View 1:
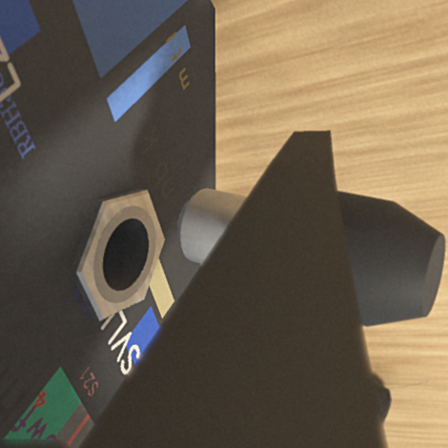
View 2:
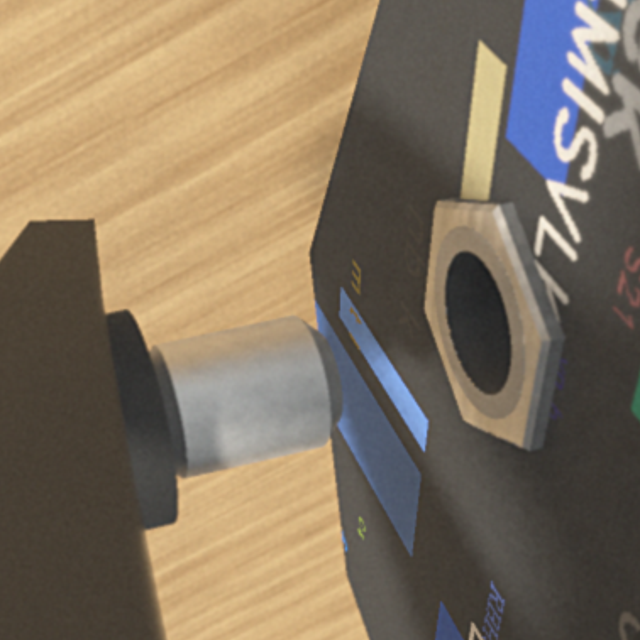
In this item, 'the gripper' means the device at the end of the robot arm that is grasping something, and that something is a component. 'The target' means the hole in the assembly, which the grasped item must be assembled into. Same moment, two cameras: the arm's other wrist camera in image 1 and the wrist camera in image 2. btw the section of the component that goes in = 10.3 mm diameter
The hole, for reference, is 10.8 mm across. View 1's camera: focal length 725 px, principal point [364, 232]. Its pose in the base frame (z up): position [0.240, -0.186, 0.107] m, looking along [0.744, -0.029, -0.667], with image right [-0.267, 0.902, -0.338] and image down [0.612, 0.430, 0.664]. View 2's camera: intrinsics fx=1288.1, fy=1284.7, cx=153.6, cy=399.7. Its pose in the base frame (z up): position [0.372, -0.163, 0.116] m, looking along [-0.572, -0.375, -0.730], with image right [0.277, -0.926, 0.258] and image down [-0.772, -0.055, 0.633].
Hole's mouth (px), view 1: [126, 254]
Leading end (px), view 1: [191, 222]
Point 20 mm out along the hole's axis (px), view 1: [250, 284]
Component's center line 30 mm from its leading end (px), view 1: [397, 267]
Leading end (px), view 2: [325, 377]
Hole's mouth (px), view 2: [477, 323]
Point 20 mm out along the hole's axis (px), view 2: [212, 381]
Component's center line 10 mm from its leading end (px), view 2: [200, 405]
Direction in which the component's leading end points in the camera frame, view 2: [0.96, -0.21, 0.15]
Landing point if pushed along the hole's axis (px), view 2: [447, 349]
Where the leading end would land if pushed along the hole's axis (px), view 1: [130, 209]

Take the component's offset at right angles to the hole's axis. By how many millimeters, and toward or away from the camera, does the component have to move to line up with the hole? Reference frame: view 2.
6.5 mm toward the camera.

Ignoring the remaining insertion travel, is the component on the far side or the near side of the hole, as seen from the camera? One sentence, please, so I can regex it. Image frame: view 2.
It is on the far side.

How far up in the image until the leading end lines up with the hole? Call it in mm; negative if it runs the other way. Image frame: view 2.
1.5

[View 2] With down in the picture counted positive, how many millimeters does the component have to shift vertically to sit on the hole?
-1.5 mm

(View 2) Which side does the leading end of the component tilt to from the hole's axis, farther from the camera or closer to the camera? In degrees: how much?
0 degrees
